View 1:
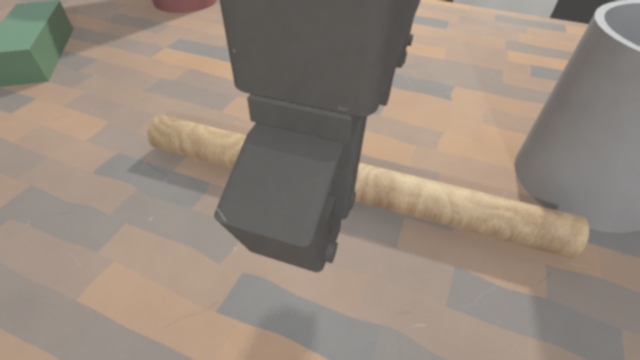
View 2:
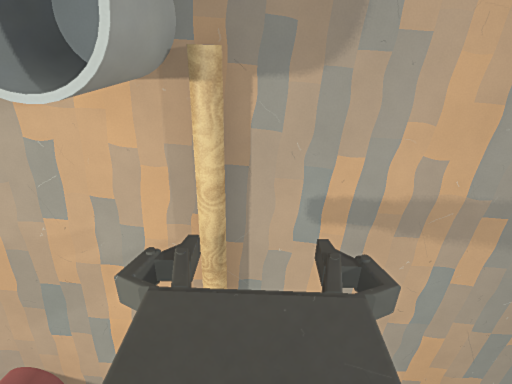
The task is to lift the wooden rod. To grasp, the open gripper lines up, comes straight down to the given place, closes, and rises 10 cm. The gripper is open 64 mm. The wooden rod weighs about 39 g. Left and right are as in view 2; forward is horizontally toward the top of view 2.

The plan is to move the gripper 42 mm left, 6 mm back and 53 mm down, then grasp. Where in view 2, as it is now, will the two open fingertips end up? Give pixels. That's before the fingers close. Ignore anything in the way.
[156, 206] and [245, 209]

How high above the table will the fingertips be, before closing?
5 mm

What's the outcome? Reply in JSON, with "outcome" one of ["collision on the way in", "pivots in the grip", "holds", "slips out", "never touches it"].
{"outcome": "holds"}
